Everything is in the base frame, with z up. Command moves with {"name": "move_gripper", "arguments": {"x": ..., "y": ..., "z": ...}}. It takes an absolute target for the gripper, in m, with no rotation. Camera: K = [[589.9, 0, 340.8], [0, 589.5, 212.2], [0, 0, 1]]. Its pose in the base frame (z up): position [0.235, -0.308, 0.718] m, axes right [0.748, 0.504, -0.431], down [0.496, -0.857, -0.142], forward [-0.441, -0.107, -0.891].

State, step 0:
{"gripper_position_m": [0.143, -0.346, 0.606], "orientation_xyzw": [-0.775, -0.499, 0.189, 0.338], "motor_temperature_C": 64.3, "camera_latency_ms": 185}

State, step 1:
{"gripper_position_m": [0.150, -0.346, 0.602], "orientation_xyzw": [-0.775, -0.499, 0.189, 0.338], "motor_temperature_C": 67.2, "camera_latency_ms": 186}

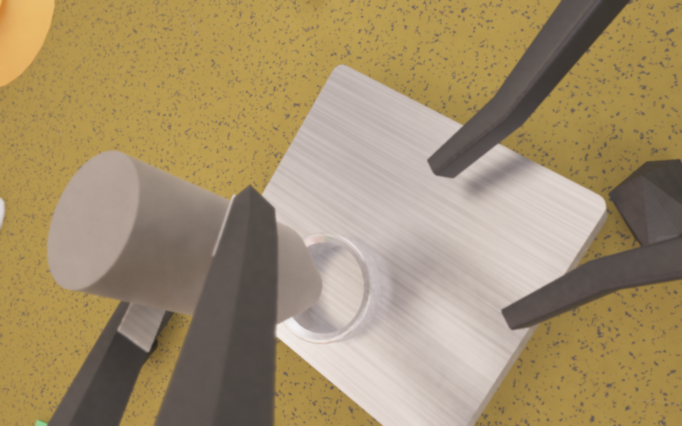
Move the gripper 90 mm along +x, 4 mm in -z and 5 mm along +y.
{"name": "move_gripper", "arguments": {"x": 0.240, "y": -0.341, "z": 0.598}}
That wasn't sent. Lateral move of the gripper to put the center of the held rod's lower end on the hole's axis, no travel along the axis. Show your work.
Now at [0.150, -0.346, 0.602]
Move by [-0.007, -0.004, 0.000]
x: 0.150 - 0.007 = 0.143
y: -0.346 - 0.004 = -0.350
z: 0.602 + 0.000 = 0.602
Answer: {"name": "move_gripper", "arguments": {"x": 0.143, "y": -0.350, "z": 0.602}}
